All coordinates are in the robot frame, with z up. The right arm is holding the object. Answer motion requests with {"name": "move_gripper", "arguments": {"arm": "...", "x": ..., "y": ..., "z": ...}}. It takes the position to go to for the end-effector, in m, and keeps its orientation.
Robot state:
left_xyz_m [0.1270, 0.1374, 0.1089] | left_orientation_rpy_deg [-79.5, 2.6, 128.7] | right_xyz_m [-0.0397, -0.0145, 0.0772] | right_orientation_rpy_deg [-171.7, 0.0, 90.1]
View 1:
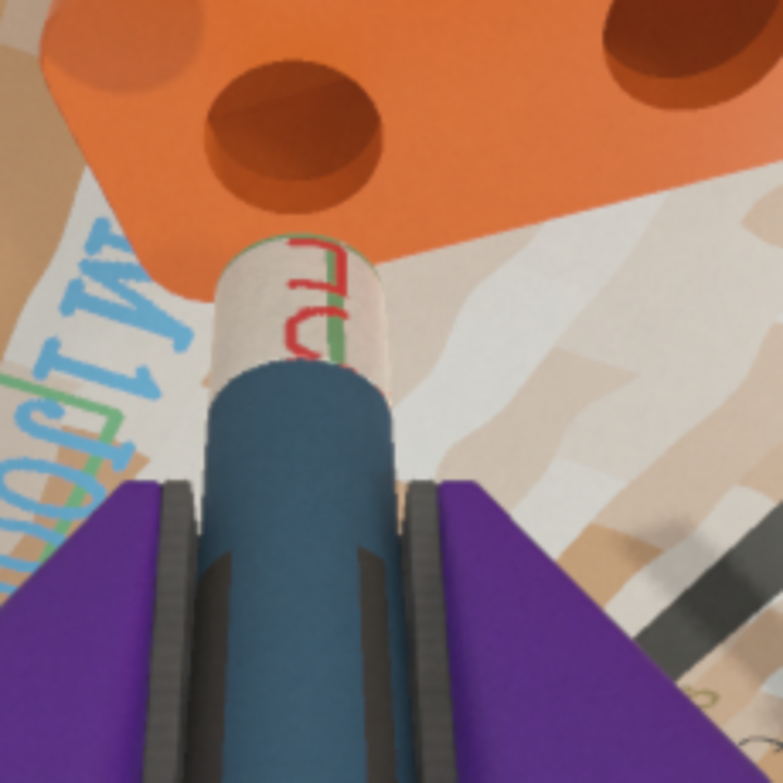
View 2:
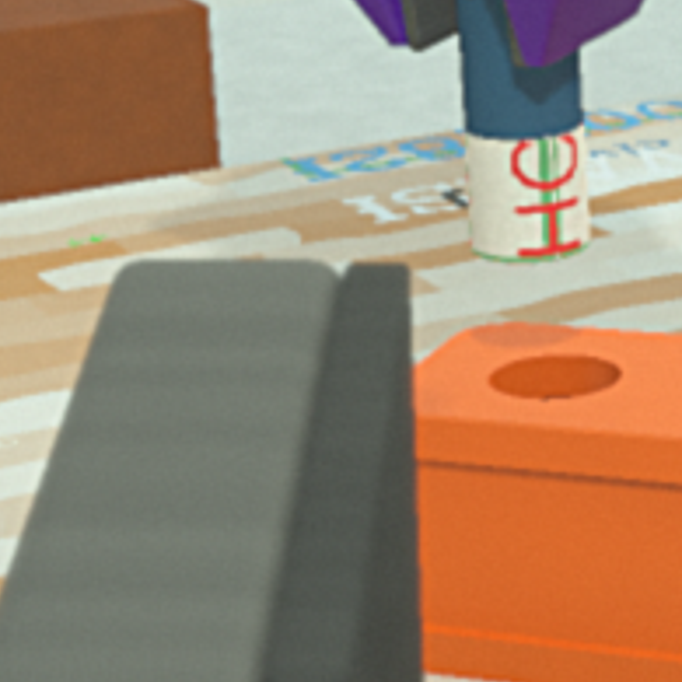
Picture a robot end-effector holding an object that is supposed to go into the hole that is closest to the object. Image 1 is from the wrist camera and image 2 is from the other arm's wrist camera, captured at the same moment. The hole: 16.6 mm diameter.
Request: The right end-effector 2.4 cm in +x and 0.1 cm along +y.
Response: {"name": "move_gripper", "arguments": {"arm": "right", "x": -0.0157, "y": -0.0135, "z": 0.0772}}
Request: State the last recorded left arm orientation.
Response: [-79.5, 2.6, 128.7]
